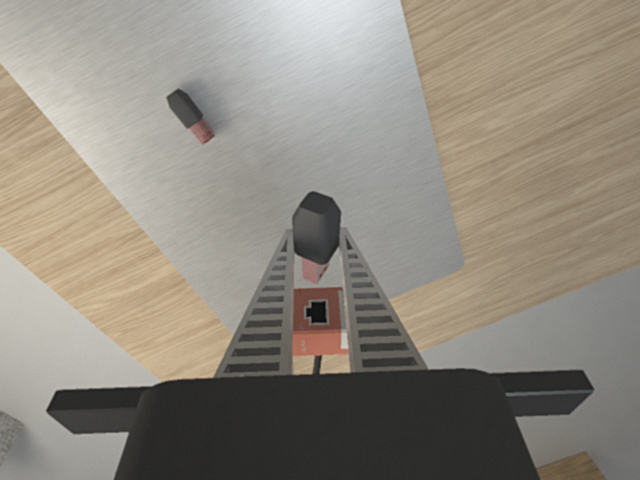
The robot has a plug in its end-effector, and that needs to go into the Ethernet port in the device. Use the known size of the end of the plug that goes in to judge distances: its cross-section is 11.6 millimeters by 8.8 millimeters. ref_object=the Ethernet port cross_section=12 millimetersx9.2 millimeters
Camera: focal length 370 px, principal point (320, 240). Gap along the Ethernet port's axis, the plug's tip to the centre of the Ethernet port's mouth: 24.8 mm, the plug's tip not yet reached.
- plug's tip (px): (316, 271)
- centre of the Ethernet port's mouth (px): (318, 312)
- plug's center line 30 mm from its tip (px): (316, 221)
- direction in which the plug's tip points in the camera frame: [-0.01, 0.66, 0.75]
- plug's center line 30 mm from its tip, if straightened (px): (314, 214)
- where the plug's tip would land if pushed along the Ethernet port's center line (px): (318, 307)

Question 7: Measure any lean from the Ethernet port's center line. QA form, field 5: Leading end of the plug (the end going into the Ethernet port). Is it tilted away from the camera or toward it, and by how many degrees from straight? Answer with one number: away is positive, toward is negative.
6°

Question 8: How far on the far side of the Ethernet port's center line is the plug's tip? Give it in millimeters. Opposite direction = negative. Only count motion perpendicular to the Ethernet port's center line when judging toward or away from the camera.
2.3

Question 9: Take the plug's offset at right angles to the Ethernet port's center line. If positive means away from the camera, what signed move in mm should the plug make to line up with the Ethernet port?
-2.3 mm

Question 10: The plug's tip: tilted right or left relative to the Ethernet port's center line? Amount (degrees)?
left, 1 degree

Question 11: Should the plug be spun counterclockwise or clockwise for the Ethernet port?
Counterclockwise

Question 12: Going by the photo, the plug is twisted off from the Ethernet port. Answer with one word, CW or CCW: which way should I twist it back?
CCW
